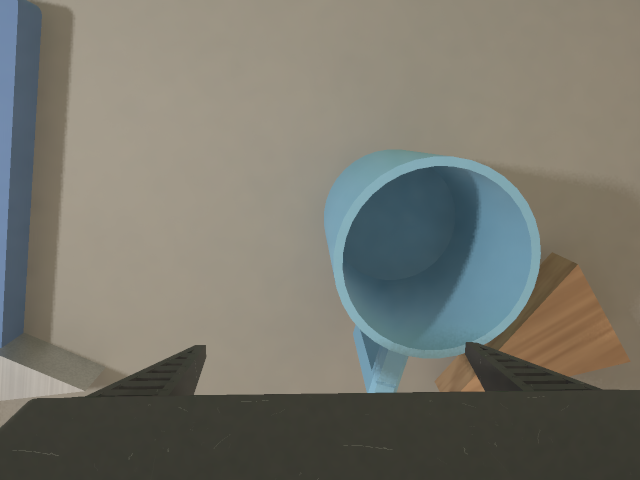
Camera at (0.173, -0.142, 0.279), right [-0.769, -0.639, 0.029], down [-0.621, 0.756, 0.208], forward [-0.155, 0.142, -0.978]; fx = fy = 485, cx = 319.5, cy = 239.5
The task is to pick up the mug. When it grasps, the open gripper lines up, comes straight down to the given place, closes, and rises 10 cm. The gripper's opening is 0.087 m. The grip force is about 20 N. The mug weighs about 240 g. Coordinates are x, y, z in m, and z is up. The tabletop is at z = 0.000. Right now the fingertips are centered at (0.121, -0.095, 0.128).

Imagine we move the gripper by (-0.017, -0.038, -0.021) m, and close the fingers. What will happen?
The fingers miss it, and close on air.

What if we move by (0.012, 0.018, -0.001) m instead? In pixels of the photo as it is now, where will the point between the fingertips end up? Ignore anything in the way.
(276, 365)

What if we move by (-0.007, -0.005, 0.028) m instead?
(371, 393)

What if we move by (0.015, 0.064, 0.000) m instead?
(184, 456)

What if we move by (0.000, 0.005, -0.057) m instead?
(321, 303)
